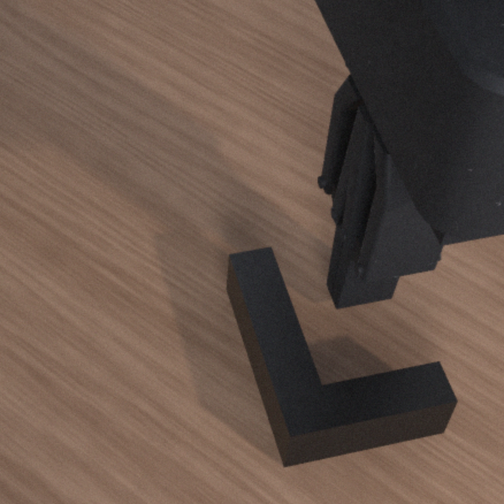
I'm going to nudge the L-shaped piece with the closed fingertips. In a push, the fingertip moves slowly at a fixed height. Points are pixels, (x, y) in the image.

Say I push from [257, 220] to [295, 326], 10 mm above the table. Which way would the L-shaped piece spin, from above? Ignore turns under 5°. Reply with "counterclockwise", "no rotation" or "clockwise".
no rotation
